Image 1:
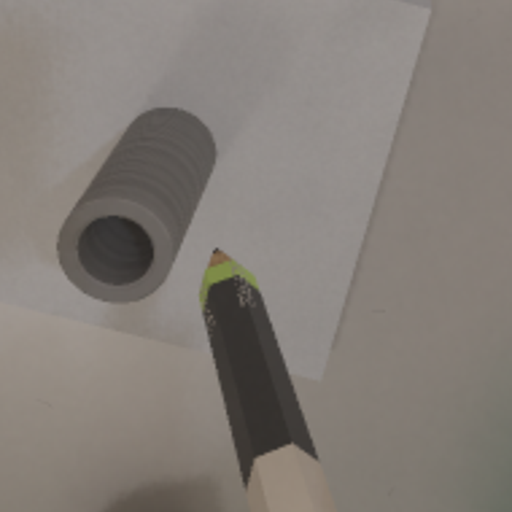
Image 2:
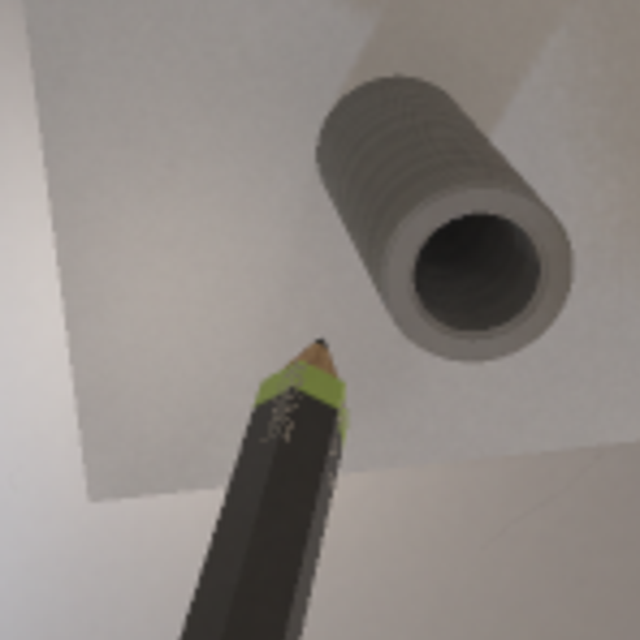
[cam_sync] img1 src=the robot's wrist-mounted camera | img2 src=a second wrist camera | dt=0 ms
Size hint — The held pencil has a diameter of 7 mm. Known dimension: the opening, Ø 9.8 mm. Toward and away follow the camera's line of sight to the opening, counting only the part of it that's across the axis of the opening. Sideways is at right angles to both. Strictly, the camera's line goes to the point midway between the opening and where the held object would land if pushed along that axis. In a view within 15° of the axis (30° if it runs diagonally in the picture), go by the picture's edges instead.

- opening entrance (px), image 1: (114, 252)
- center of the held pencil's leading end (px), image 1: (216, 250)
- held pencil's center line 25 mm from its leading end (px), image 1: (245, 350)
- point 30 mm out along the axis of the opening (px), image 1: (43, 382)
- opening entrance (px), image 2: (478, 275)
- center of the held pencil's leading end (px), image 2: (321, 341)
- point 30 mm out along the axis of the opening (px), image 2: (588, 437)
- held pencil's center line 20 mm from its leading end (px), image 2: (285, 474)
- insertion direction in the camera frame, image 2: [0.00, -0.28, 0.96]
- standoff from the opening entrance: 0.2 mm
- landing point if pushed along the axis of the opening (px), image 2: (320, 340)
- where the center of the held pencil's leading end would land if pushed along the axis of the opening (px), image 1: (216, 250)

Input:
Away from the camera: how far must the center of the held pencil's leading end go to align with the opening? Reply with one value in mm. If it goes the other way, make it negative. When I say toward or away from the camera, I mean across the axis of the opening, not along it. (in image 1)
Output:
5.9

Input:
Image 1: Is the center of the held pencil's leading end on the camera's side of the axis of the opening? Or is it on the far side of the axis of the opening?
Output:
camera's side

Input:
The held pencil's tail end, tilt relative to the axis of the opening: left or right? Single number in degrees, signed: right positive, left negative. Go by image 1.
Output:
15

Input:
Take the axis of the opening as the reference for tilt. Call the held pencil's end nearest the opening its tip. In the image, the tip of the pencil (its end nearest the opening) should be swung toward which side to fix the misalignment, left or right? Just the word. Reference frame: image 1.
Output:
right
